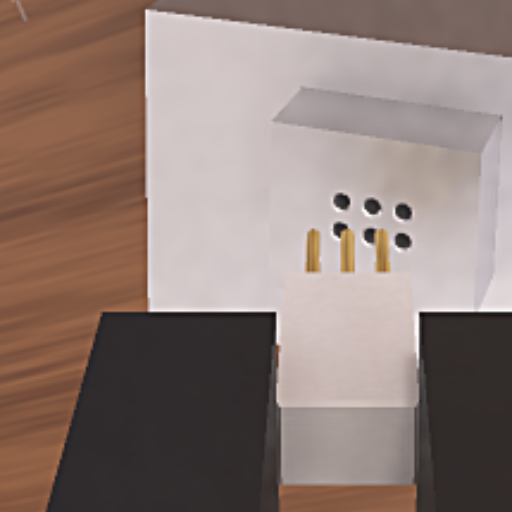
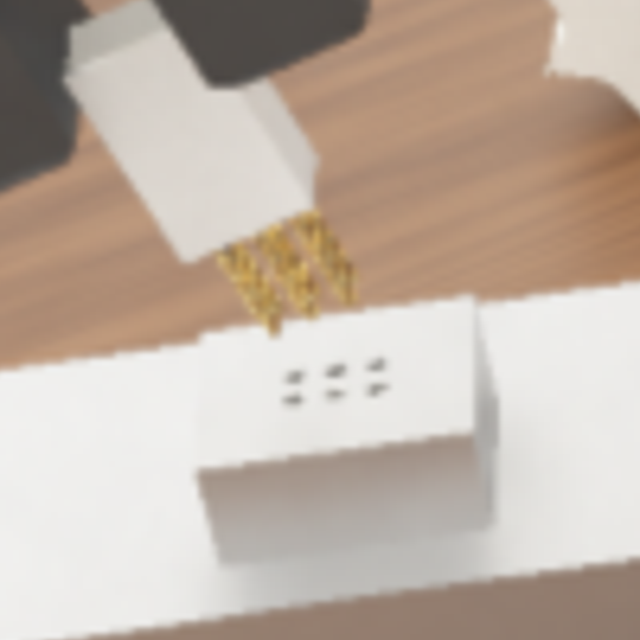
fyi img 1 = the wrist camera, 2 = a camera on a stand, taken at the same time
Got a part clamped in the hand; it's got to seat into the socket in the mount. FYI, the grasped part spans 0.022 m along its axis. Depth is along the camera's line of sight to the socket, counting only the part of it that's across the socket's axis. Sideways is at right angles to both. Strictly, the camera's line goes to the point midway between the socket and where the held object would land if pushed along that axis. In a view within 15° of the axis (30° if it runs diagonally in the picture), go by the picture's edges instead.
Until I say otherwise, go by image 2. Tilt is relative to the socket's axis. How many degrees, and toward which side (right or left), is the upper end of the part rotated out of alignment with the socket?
17° to the left

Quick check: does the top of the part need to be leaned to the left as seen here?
No.

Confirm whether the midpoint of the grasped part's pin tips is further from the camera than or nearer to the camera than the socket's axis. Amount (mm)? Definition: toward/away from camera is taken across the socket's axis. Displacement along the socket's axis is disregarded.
1 mm nearer

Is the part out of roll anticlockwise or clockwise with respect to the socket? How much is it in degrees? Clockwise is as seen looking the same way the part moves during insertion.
1° anticlockwise

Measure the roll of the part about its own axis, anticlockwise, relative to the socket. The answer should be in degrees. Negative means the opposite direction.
1

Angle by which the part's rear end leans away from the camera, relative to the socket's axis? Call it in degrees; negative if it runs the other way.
6

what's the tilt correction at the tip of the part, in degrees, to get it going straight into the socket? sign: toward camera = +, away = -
-6°
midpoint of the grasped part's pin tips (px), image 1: [347, 249]
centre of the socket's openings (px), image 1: [371, 222]
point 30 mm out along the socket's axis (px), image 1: [229, 445]
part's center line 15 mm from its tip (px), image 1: [347, 373]
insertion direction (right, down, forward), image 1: [0.30, -0.23, 0.93]
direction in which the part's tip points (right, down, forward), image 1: [0.00, -0.30, 0.95]
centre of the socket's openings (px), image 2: [335, 381]
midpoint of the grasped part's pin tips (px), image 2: [315, 307]
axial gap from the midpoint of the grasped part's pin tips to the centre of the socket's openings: 6 mm
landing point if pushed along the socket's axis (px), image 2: [336, 388]
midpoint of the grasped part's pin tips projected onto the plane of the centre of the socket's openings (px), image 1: [371, 213]

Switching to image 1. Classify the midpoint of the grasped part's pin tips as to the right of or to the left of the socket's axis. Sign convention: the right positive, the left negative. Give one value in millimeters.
0
